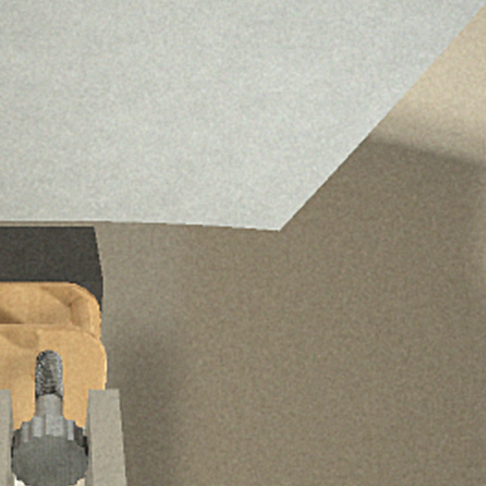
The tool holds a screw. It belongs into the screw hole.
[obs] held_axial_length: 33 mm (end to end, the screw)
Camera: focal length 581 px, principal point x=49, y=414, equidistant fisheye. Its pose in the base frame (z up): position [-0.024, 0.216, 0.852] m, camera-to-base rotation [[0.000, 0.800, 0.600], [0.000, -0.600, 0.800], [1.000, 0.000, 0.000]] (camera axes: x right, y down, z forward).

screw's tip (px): x=48, y=360
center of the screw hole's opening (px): x=43, y=372
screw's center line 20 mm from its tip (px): x=49, y=416
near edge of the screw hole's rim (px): x=43, y=361
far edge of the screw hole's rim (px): x=43, y=384
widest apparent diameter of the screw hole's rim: 28 px
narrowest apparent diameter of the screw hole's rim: 22 px
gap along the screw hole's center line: 3 mm
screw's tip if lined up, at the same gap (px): x=43, y=379
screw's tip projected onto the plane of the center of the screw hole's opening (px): x=48, y=353

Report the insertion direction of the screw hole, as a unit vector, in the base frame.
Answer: [-0.08, 1.00, 0.00]

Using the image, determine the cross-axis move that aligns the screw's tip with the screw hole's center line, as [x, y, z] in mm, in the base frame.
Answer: [5.6, 0.4, -1.3]

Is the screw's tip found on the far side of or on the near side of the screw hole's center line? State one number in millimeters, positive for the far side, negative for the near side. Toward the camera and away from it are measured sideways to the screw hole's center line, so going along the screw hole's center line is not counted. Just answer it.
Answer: -6

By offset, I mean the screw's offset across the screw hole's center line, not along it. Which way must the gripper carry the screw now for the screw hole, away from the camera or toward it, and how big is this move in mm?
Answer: Away from the camera, 6 mm.

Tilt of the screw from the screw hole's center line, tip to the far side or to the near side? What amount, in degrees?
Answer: far side, 2°

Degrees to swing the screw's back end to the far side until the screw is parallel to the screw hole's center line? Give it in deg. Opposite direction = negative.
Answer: +2

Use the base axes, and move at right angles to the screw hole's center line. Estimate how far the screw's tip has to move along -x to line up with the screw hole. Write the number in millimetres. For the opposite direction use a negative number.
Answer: -6
